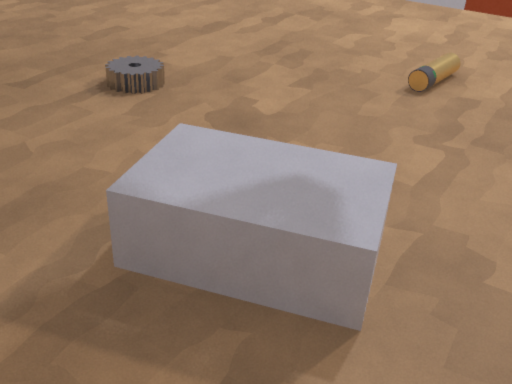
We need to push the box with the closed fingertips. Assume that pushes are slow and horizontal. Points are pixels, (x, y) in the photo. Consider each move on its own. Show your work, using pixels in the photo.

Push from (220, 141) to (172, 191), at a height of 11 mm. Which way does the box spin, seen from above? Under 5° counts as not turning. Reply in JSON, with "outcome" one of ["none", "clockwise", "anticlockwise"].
Center of mass: (258, 213)
Looking along the push, its line passes 51 mm right of the center of mass.
Pushing on the right turns it counterclockwise.
Answer: {"outcome": "anticlockwise"}

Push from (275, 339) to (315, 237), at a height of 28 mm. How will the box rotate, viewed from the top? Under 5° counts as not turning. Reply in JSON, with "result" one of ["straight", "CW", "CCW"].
Center of mass: (258, 213)
Looking along the push, its line passes 30 mm right of the center of mass.
Pushing on the right turns it counterclockwise.
Answer: {"result": "CCW"}

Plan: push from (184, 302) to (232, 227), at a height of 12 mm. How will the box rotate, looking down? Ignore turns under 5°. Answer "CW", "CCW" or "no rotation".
Center of mass: (258, 213)
Looking along the push, its line passes 11 mm left of the center of mass.
Pushing on the left turns it clockwise.
Answer: CW

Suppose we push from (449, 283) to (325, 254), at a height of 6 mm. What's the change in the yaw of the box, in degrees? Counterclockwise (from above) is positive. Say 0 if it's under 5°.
Center of mass: (258, 213)
The line of the push goes through the center of mass.
That leaves almost no lever to turn it.
Answer: 0

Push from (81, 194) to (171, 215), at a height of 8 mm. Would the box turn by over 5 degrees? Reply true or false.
Center of mass: (258, 213)
The line of the push goes through the center of mass.
That leaves almost no lever to turn it.
Answer: false
